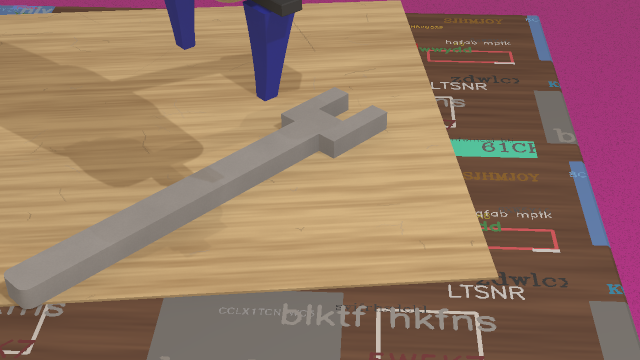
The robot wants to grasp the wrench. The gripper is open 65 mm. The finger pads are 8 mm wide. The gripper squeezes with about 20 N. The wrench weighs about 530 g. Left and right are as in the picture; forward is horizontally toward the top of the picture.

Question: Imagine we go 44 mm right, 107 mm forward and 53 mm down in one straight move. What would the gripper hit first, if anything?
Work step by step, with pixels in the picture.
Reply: Path of the gripper's tip: (224, 70) to (312, 63)
Height above the table: 78 mm to 25 mm
Nothing is in the way.
Answer: Nothing
